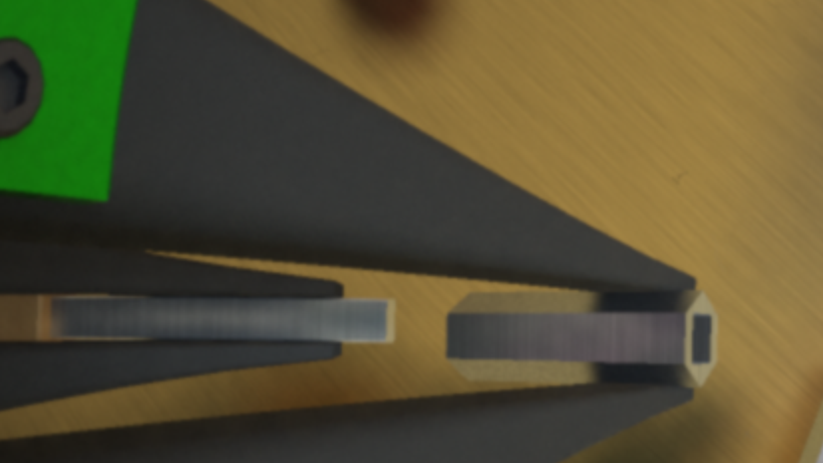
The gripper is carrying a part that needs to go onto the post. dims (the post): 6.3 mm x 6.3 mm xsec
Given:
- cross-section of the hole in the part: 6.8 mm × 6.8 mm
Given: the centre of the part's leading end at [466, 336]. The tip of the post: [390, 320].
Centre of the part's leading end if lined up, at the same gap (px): [466, 322]
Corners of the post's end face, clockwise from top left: [387, 298], [395, 299], [394, 342], [385, 343]
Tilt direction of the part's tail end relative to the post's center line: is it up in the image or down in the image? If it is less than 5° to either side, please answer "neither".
neither
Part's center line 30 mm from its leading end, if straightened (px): [659, 341]
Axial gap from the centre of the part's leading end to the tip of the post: 11.9 mm
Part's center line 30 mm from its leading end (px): [639, 337]
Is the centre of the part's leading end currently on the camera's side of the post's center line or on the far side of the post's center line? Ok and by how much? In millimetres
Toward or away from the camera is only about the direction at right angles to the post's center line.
Far side, 1.8 mm
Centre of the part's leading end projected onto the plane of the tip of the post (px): [392, 334]
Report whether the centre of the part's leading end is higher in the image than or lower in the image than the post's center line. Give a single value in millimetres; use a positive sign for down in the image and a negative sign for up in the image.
2.0
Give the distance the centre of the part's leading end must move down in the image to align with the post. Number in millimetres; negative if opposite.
-2.0
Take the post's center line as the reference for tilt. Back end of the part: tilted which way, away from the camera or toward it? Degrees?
Toward the camera, 30°
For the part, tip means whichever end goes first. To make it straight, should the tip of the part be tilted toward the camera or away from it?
The tip should be tilted 30° toward the camera.
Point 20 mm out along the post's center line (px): [518, 323]
